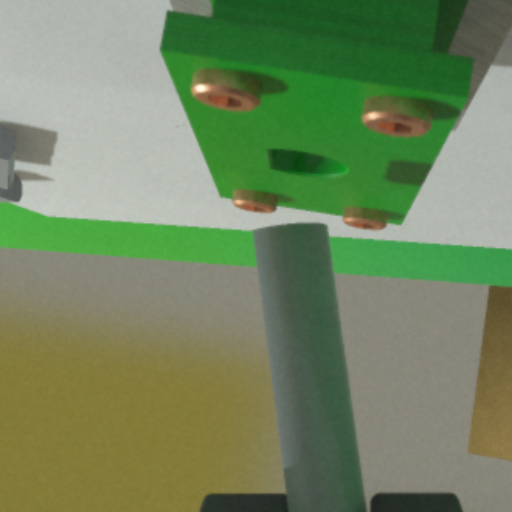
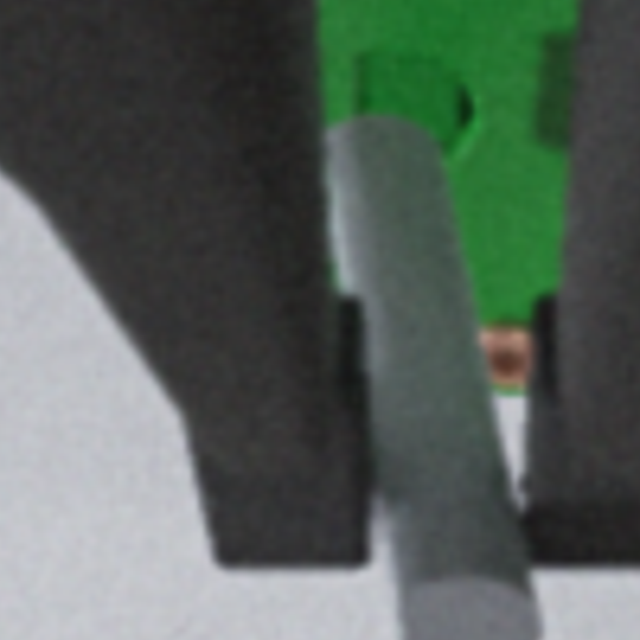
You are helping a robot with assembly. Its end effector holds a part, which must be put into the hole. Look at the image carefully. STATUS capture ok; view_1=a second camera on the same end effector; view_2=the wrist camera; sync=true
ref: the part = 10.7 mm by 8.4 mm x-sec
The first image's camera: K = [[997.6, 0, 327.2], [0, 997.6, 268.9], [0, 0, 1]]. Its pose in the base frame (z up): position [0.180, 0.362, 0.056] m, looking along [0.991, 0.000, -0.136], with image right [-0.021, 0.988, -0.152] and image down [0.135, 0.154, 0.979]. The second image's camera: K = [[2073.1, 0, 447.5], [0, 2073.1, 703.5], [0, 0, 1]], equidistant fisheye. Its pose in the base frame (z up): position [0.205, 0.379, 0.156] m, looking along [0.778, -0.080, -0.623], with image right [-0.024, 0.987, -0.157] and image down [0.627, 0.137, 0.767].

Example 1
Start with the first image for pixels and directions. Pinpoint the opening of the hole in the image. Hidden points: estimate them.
[299, 163]

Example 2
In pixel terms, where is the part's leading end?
[281, 232]

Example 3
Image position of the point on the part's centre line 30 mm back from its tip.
[316, 493]

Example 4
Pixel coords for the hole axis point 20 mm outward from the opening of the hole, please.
[271, 332]

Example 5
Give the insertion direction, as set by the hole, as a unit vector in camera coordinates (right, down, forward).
[0.15, -0.98, 0.14]

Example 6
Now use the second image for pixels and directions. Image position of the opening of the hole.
[401, 111]

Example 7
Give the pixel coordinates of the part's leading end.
[371, 174]

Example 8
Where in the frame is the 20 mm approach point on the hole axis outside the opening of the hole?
[350, 275]

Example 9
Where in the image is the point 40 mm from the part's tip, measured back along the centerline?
[442, 586]

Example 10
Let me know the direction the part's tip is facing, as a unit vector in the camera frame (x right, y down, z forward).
[-0.13, -0.78, 0.61]

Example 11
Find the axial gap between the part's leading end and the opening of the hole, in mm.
8.4 mm

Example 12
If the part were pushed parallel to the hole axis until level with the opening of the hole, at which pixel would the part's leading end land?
[392, 110]

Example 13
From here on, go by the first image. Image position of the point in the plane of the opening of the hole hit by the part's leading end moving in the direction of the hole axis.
[293, 162]

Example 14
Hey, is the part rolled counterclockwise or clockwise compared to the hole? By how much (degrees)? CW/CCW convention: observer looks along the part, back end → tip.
Counterclockwise, 2°

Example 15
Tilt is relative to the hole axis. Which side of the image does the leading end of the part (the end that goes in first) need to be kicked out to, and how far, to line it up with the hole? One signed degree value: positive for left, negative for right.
-17°

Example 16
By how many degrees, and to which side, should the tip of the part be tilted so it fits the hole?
17° to the right

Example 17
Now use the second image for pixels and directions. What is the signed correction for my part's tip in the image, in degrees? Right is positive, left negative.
16°

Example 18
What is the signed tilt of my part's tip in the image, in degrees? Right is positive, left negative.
-16°
